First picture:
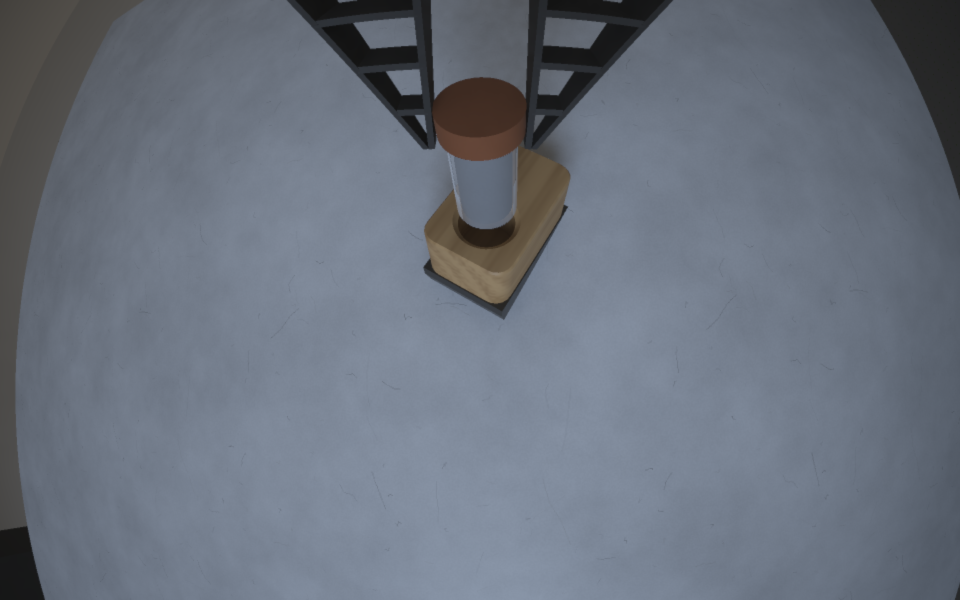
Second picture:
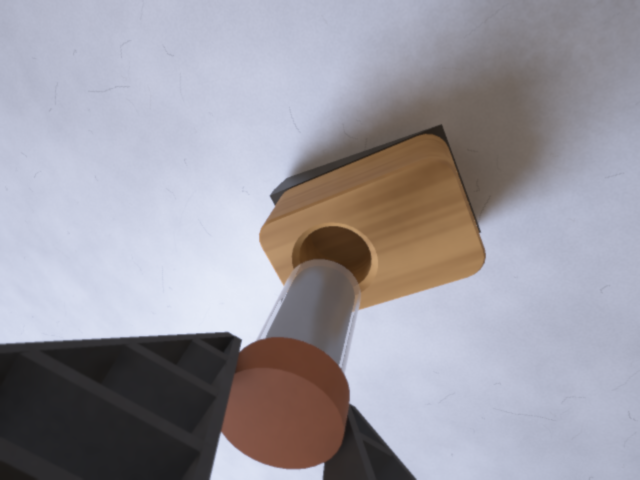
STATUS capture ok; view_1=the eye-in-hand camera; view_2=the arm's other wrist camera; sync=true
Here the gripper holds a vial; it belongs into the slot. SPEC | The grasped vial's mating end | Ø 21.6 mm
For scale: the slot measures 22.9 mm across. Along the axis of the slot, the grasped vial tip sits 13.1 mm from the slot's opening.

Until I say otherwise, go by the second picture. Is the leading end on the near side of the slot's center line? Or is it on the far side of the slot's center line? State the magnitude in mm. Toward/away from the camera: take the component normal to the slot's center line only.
3 mm to the far side
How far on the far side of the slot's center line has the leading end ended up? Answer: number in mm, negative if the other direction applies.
3
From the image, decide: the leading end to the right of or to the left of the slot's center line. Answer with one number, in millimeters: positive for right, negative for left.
-1
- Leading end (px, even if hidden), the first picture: (487, 205)
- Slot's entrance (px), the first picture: (486, 219)
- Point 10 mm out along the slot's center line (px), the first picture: (486, 204)
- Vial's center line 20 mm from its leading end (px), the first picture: (484, 170)
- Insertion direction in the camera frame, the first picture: [0.01, 0.39, 0.92]
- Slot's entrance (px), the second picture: (334, 262)
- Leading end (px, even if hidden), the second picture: (323, 291)
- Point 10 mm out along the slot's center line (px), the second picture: (329, 279)
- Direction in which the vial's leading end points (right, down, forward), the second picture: [0.19, -0.42, 0.89]
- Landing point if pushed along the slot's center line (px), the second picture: (330, 268)
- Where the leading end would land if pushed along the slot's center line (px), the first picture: (487, 225)
